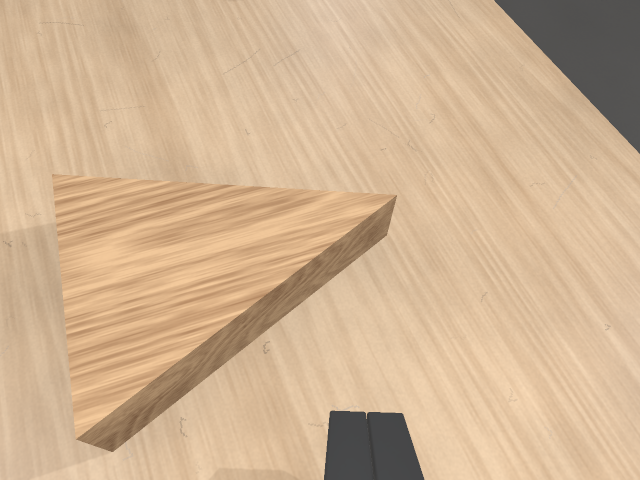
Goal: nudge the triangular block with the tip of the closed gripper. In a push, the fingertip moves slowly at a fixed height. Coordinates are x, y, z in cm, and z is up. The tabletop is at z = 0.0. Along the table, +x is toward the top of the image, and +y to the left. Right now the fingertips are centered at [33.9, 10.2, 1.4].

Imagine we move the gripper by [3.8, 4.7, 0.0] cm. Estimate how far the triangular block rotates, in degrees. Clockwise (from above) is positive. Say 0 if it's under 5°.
28
